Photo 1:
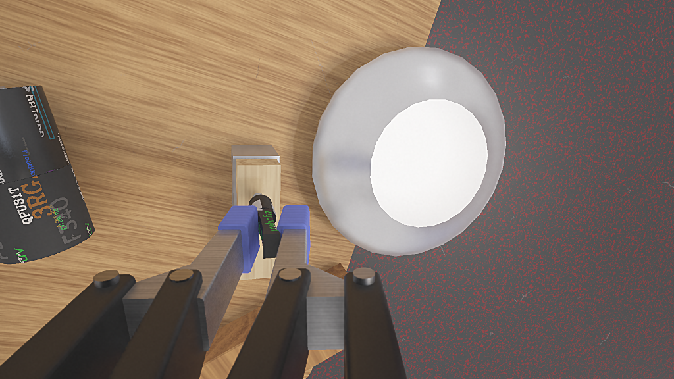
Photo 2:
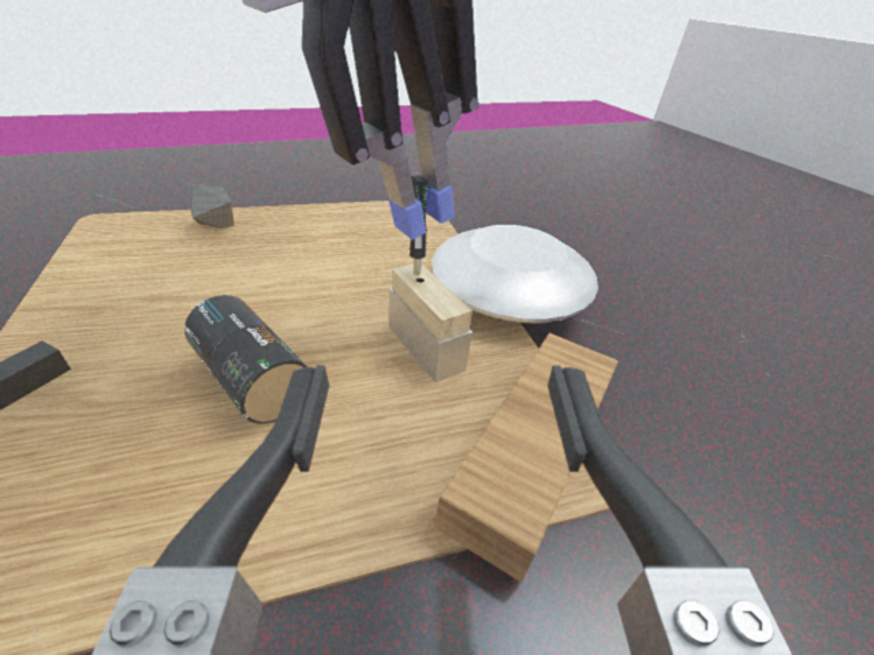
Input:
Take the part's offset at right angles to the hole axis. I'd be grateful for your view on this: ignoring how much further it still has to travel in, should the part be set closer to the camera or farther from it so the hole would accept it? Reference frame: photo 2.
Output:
closer
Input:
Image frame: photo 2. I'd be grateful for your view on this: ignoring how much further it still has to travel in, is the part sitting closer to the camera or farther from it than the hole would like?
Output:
farther
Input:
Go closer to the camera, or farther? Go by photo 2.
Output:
Closer.
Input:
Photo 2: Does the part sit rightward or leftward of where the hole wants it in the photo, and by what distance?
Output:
Leftward, 1.7 mm
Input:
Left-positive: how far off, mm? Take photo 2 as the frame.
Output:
1.7 mm
